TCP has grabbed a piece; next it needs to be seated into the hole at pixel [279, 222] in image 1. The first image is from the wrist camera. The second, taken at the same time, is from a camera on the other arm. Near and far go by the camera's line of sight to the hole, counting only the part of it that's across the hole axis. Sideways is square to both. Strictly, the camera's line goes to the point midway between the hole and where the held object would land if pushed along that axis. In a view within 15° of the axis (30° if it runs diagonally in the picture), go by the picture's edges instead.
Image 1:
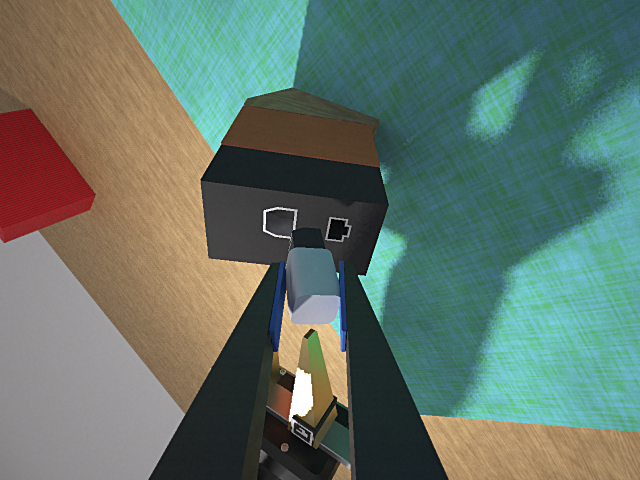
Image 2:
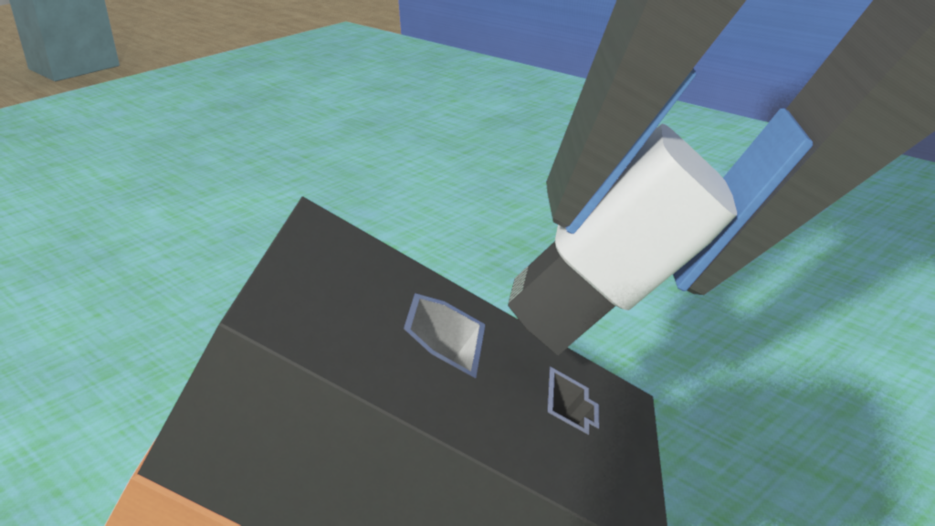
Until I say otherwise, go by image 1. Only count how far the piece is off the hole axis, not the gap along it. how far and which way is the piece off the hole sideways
12 mm right
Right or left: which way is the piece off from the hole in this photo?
It's off to the right.
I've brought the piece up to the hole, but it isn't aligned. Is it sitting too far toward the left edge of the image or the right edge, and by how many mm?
The right edge, 12 mm
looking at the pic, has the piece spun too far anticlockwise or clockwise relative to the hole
clockwise
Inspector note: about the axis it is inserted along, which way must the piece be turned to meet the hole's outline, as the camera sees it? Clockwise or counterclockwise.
counterclockwise
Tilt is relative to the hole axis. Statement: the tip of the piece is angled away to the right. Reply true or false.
false
